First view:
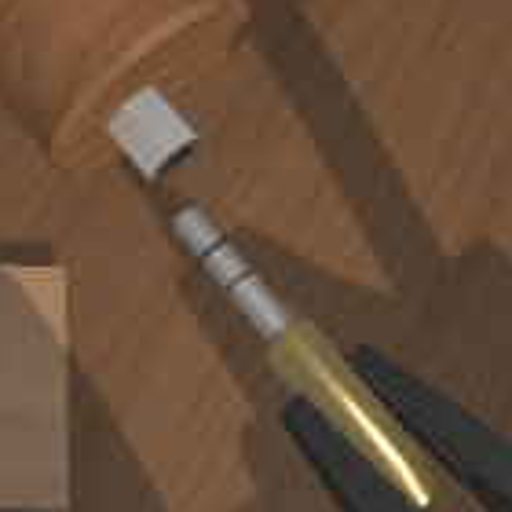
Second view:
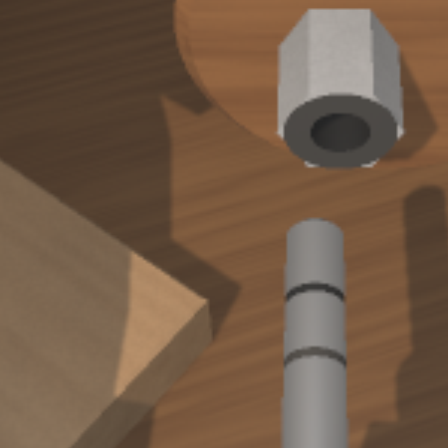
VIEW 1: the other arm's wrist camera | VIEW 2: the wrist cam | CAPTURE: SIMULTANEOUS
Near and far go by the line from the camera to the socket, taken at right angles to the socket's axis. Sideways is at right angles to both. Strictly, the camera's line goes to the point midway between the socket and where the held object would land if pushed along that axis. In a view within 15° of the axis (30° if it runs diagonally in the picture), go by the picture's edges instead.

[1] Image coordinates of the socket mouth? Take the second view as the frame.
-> (340, 132)
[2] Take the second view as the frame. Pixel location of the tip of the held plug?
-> (315, 229)
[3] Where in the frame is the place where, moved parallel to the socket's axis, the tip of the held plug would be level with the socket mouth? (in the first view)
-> (159, 185)
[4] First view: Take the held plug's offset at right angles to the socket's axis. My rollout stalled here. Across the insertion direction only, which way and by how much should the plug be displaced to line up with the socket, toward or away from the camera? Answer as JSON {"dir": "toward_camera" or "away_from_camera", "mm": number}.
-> {"dir": "toward_camera", "mm": 7}
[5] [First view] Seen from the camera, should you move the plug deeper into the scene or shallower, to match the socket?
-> Shallower
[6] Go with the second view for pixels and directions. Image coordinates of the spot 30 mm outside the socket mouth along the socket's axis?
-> (345, 379)
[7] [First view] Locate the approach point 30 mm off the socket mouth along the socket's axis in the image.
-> (280, 282)
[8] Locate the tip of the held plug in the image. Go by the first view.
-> (182, 212)
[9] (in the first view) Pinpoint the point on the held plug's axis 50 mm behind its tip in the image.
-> (361, 427)
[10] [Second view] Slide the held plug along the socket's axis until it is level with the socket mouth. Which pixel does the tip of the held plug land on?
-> (315, 179)
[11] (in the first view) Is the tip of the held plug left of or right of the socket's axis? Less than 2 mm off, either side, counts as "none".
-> left
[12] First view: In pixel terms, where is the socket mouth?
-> (176, 159)
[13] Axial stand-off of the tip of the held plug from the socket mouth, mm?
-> 7 mm
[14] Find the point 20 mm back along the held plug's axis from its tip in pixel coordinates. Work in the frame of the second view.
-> (314, 395)
